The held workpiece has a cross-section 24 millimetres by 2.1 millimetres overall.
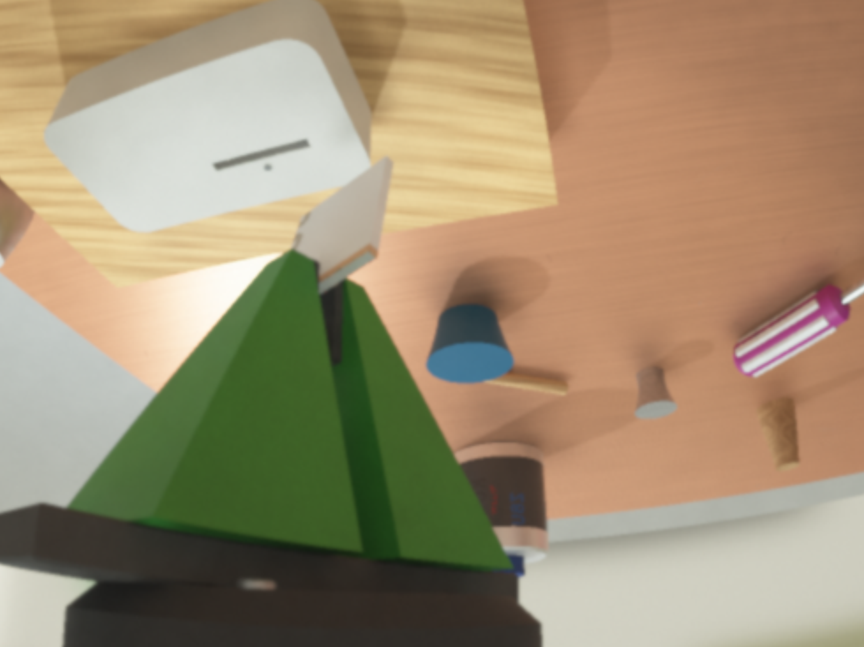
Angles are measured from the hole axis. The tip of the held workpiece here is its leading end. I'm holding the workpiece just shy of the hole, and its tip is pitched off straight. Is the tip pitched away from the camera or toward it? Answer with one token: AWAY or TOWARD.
AWAY

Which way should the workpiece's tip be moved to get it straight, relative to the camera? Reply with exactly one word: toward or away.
toward

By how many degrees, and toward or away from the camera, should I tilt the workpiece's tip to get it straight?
15 degrees, toward the camera.

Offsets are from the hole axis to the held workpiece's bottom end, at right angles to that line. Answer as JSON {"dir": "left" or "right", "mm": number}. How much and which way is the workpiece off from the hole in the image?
{"dir": "right", "mm": 19.3}

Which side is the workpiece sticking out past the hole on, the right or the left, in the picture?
right

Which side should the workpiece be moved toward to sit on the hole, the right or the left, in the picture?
left

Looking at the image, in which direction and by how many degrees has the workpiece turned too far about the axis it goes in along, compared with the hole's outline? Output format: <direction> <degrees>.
counterclockwise 25

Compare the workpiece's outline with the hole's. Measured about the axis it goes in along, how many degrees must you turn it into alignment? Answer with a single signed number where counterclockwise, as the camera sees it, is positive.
-25 degrees

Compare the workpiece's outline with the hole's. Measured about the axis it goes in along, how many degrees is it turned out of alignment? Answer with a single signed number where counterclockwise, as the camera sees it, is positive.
+25 degrees

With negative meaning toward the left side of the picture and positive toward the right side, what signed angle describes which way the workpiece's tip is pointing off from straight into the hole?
+8°

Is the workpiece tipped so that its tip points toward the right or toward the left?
Its tip points toward the right.

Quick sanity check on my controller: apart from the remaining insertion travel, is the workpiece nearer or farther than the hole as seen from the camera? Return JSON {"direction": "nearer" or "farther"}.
{"direction": "nearer"}

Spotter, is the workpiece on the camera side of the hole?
Yes

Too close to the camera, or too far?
Too close.
